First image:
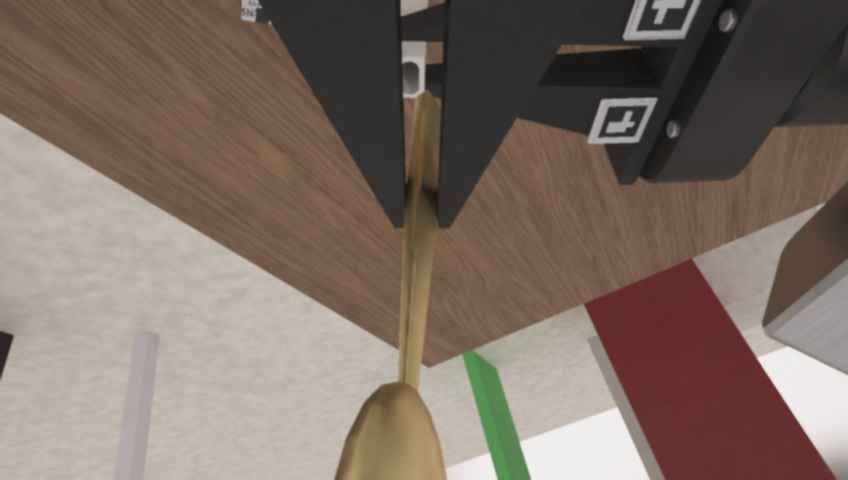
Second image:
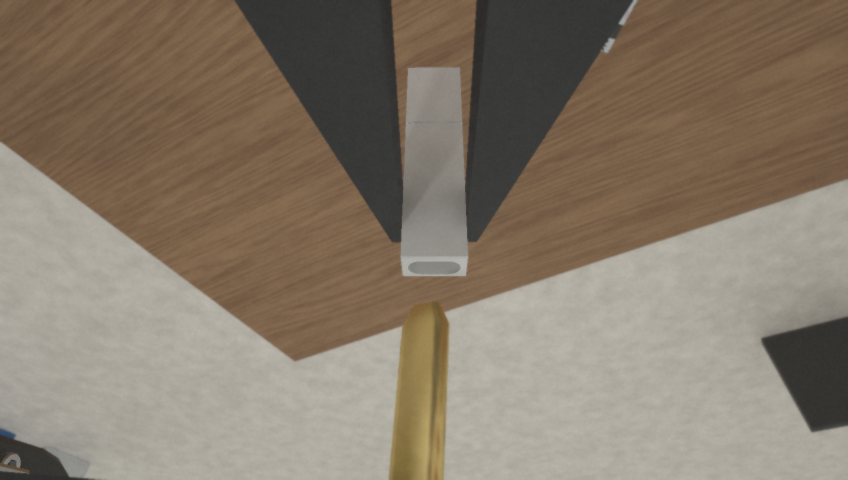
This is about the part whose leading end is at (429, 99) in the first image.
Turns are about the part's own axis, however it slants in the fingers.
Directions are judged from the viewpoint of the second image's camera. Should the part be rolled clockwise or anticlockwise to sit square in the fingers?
Clockwise

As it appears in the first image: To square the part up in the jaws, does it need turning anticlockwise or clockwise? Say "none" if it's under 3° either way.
Clockwise
